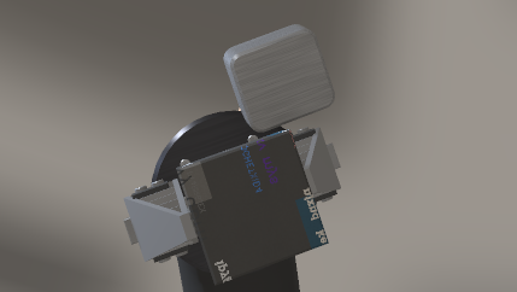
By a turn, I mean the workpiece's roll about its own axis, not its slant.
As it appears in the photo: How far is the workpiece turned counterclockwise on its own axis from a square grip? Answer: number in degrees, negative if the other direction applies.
0
